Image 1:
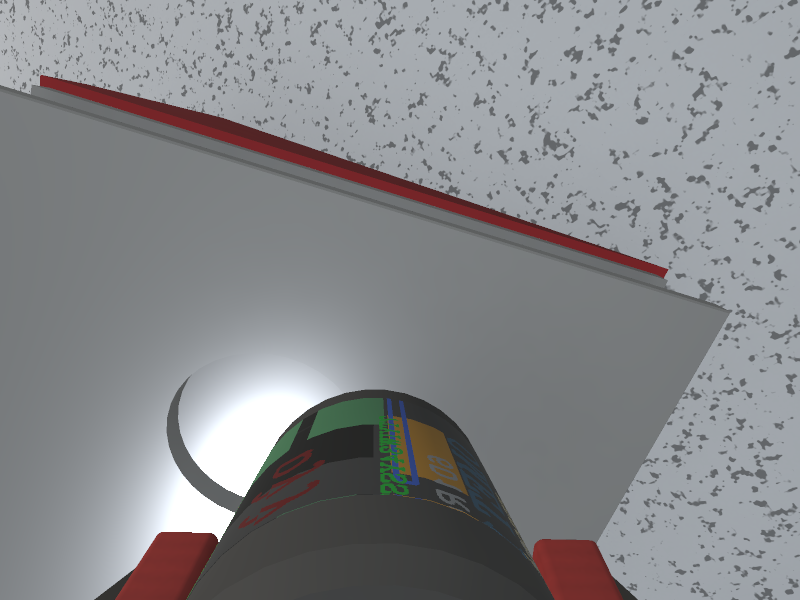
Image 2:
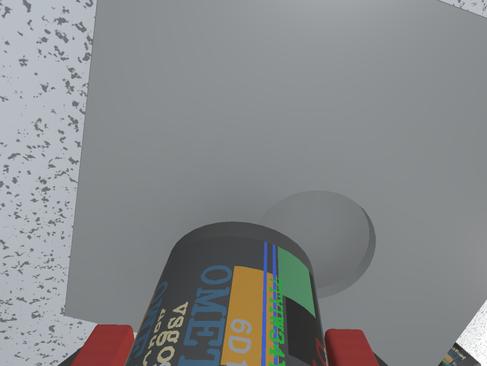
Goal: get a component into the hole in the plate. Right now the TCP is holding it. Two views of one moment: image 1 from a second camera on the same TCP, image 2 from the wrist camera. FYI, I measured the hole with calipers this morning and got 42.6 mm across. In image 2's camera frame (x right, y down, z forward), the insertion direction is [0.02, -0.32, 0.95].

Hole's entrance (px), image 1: x=265, y=442
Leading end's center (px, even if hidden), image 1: x=373, y=494
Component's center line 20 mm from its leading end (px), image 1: x=372, y=568
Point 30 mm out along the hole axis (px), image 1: x=205, y=566
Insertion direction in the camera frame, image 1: [0.02, -0.32, 0.95]
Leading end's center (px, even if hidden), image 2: x=240, y=270
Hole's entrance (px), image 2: x=312, y=248
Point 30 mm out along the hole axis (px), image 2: x=341, y=319
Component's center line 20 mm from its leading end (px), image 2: x=231, y=341
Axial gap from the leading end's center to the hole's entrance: 13.7 mm
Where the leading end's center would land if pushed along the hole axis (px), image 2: x=241, y=245
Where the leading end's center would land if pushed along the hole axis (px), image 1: x=377, y=447
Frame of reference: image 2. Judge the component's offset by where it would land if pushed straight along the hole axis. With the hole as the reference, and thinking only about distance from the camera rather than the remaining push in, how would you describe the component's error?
Closer to the camera than the target
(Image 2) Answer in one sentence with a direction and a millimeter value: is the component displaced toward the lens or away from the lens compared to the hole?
It is displaced 5.9 mm toward the lens.
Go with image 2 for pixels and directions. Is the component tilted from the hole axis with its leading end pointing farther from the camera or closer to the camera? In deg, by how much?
Closer, 13°
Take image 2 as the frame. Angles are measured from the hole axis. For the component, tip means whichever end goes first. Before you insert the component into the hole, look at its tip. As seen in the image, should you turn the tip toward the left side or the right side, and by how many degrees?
The left side, 7 degrees
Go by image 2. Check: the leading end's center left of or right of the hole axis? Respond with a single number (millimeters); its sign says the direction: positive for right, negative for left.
-23.6
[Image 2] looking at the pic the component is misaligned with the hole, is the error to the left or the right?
to the left
